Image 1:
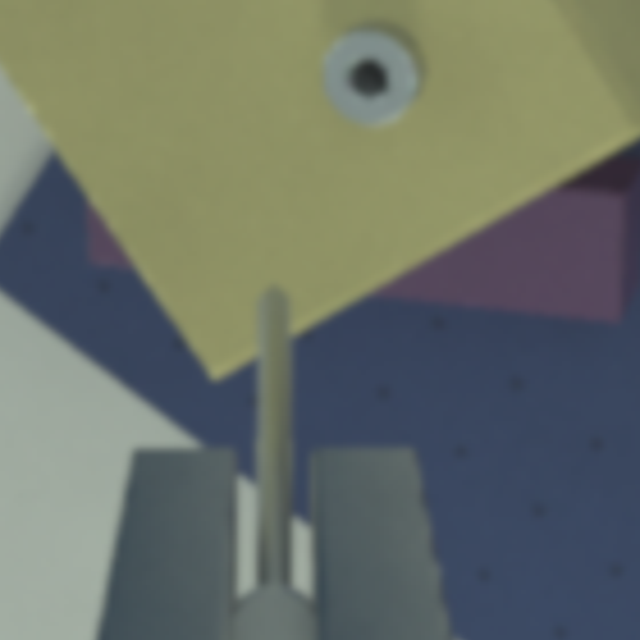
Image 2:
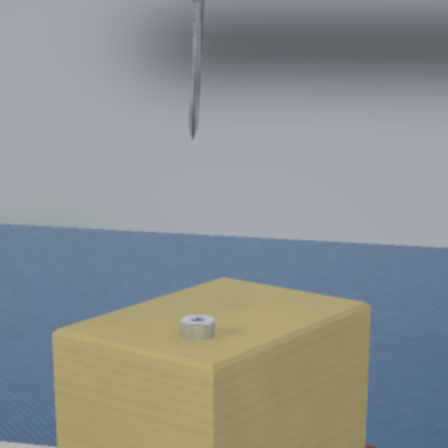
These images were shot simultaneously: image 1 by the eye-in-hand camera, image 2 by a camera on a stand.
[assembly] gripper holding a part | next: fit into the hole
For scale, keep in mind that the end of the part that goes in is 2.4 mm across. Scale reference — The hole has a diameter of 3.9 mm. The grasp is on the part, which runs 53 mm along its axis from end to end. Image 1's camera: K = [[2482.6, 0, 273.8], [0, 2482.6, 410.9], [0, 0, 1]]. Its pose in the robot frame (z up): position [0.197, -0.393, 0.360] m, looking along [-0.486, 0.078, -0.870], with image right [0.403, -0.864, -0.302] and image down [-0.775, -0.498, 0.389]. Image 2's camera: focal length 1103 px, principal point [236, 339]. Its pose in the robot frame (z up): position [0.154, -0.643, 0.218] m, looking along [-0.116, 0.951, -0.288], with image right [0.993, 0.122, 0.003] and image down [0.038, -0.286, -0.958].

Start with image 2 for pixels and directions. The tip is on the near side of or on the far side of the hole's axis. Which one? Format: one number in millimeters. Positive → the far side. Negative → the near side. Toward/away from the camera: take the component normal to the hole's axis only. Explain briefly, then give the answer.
Image 2: tip at [192, 139], hole at [198, 319]
Image 1: tip at [274, 284], hole at [367, 80]
Let g be the gap along the axis, d the offset away from image 2's camera, and s the offset to the right in image 2
s ≈ -1.1 mm
In image 2 it looks 44.0 mm out along the axis: 0.96 g + 0.27 d = 44.0
In image 1 it looks 6.1 mm across the axis (right is positive): -0.9 d - 0.44 s = 6.1
Solving: g = 47.6 mm, d = -6.2 mm
=> -6.2

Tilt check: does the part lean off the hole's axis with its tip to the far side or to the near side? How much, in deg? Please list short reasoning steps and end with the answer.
If it were straight, the part would be seen about 84° from end-on
It's seen about 66° from end-on
Its rear end leans 84 - 66 = 18° to the near side, so its tip points to the far side
=> 18° to the far side

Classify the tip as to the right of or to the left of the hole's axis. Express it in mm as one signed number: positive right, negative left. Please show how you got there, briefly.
Tip at [192, 139], hole at [198, 319]
Gap along the axis ≈ 47.5 mm
Pushed straight in, it lands at [194, 325]
Its miss has a component of 4.1 px left
Scale that way ≈ 3.84 px/mm
Offset = 4.1 / 3.84 = 1.1 mm
=> -1.1

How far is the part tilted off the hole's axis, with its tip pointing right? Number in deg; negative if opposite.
-3

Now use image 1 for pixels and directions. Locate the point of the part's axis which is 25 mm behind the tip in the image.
[274, 423]

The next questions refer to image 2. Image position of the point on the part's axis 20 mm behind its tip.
[196, 61]

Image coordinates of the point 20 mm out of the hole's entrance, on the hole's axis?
[197, 244]

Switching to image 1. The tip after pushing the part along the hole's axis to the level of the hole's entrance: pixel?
[424, 113]
